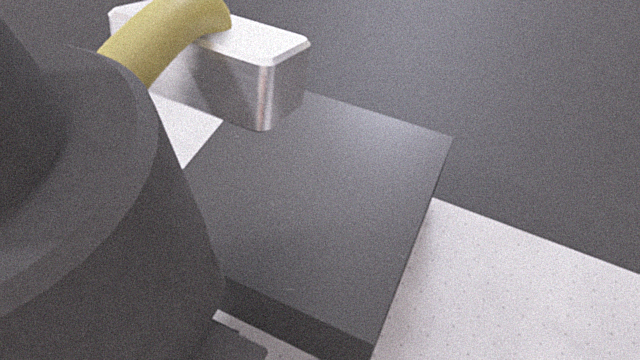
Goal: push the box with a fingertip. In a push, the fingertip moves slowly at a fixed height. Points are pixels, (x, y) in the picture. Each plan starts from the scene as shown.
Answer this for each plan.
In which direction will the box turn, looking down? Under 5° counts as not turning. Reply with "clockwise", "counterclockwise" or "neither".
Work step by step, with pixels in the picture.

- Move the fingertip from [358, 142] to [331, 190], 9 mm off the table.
Center of mass: [306, 213]
Looking along the push, its line passes 1 mm left of the center of mass.
That leaves almost no lever to turn it.
Answer: neither

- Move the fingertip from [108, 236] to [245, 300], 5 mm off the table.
Center of mass: [306, 213]
Looking along the push, its line passes 48 mm right of the center of mass.
Pushing on the right turns it counterclockwise.
Answer: counterclockwise
